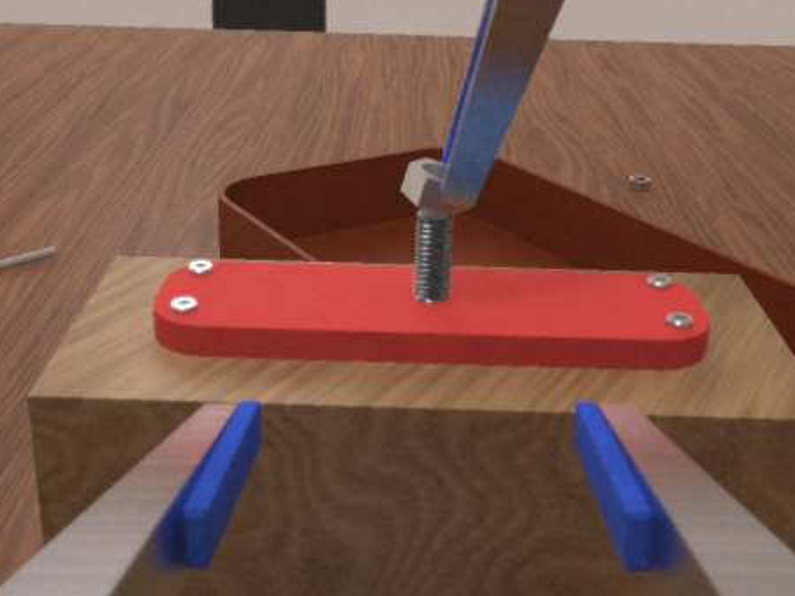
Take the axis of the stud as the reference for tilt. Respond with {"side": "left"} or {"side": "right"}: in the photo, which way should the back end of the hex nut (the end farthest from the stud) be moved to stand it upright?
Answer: {"side": "left"}
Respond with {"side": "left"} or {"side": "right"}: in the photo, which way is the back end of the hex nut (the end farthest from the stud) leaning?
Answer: {"side": "right"}
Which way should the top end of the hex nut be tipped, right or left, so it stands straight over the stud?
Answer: It should be tipped left.
